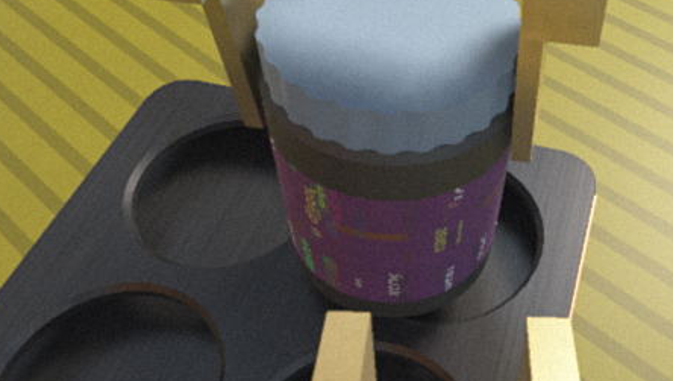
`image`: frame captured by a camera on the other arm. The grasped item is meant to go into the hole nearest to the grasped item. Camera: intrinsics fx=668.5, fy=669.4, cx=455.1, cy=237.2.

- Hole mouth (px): [438, 230]
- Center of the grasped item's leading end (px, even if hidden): [394, 233]
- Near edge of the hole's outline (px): [450, 318]
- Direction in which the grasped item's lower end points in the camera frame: [-0.07, 0.58, 0.81]
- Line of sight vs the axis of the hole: 35°
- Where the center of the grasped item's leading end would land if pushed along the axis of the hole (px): [395, 240]
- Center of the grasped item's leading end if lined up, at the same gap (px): [437, 224]
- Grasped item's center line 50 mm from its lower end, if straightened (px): [376, 128]
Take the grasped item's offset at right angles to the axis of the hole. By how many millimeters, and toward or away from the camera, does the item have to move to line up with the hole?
2 mm away from the camera.
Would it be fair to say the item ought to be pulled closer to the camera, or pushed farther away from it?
pushed
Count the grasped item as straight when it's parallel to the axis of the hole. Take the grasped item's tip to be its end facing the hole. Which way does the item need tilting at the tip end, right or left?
Right
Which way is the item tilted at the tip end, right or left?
Left
